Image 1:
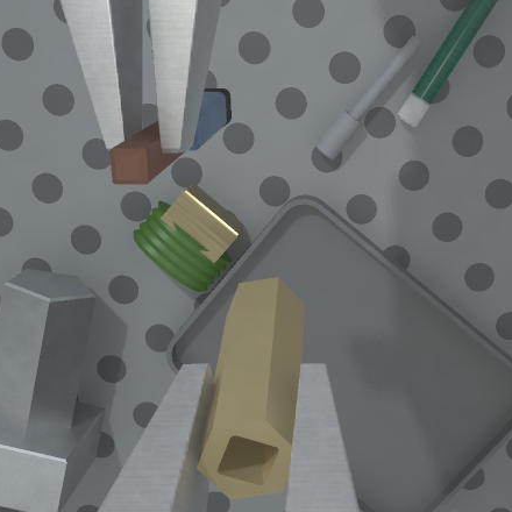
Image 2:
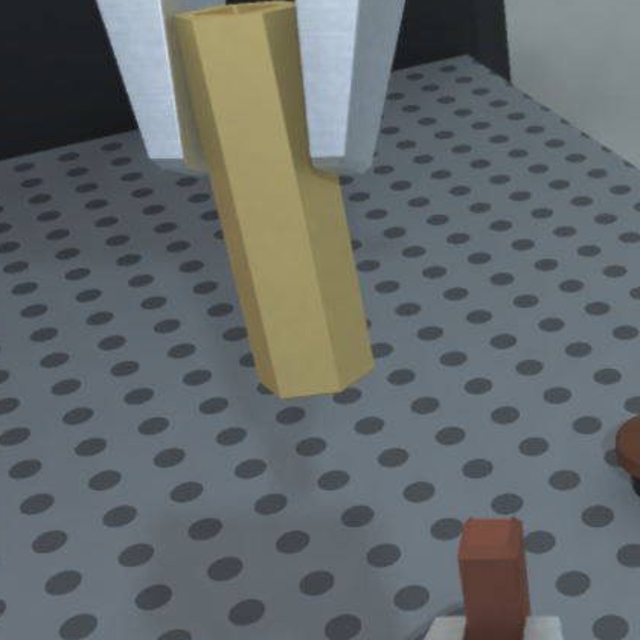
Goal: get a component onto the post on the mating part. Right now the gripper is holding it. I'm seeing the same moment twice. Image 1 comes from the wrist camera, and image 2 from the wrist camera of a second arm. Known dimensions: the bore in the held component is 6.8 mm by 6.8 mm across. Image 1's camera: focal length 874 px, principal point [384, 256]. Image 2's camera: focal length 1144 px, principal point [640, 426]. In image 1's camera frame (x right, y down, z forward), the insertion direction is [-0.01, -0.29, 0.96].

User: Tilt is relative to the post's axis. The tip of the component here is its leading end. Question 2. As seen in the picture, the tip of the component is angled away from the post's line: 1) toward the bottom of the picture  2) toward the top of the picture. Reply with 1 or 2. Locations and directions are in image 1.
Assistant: 2
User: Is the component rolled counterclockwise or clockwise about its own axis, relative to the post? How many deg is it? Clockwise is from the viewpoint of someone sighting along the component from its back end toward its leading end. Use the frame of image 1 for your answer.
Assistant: Clockwise, 22.1°
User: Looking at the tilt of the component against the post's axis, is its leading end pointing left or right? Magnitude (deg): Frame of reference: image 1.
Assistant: Left, 3.3°
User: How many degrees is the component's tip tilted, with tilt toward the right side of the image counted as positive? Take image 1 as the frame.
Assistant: -3.3°
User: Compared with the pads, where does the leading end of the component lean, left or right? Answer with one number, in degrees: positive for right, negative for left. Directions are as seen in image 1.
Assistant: -3.3
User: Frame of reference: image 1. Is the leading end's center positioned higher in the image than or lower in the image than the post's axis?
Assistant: Lower
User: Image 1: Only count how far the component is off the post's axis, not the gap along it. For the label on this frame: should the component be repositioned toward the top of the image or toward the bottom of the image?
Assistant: Top
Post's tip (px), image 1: [127, 167]
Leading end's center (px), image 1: [265, 309]
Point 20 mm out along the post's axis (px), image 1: [91, 193]
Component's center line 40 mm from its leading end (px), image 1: [249, 449]
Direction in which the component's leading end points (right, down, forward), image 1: [-0.07, -0.42, 0.90]
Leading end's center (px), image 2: [317, 376]
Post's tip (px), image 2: [489, 531]
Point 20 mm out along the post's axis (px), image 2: [471, 371]
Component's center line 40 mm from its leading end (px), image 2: [243, 34]
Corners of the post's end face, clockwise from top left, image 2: [468, 515], [516, 515], [511, 547], [461, 547]
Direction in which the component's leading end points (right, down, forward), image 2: [0.07, 0.89, 0.45]
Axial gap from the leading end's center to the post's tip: 3.9 mm
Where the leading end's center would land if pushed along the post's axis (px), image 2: [323, 403]
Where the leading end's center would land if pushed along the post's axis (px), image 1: [268, 301]
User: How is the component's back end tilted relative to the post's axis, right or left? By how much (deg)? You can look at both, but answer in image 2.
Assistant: Left, 1.0°
